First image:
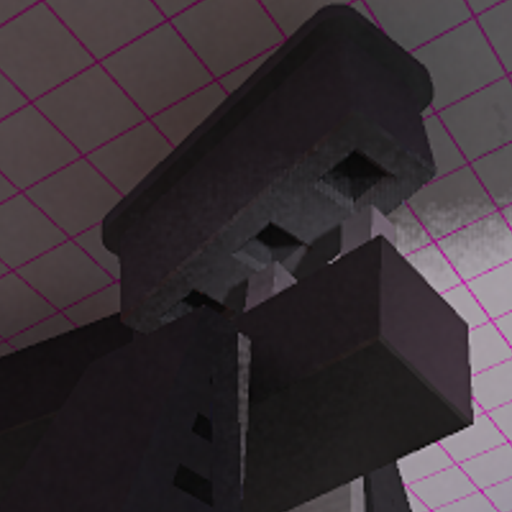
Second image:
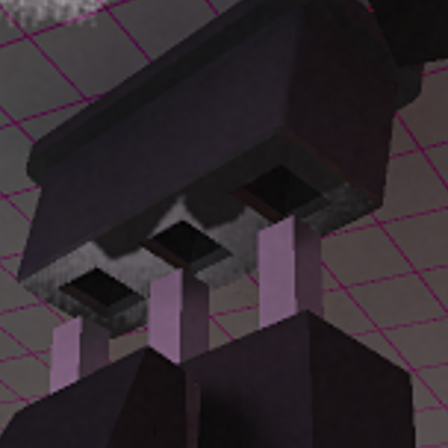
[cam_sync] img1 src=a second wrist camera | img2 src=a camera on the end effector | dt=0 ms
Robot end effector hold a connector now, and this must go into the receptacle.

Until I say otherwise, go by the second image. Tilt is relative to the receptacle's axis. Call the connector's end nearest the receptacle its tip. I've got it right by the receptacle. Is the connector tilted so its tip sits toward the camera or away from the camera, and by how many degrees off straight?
Tip toward the camera, 2°
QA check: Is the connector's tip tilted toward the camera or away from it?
The tip is tilted 2° toward the camera.
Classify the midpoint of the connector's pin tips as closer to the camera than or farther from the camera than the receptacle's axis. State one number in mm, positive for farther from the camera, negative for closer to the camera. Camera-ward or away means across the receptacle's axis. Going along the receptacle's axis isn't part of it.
0
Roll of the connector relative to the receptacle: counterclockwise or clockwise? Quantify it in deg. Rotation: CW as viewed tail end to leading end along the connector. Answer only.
clockwise, 7 deg
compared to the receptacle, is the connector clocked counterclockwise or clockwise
clockwise
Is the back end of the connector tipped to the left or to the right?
right
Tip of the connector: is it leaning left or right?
Left.
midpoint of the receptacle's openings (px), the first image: (272,251)
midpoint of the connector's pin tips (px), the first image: (274,279)
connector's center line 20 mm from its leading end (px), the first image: (258,427)
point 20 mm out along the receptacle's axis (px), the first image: (291,400)
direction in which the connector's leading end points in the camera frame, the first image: [0.05, -0.71, 0.70]
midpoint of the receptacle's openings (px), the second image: (185,248)
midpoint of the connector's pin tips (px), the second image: (179,284)
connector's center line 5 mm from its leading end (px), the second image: (179,335)
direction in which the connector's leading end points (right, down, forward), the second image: [-0.02, -0.89, 0.45]
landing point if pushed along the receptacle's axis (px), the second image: (187,247)
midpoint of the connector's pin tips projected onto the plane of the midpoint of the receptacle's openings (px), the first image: (270,253)
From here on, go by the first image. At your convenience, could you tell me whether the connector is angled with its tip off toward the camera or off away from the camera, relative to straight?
Away
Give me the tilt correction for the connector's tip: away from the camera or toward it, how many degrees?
Toward the camera, 4°
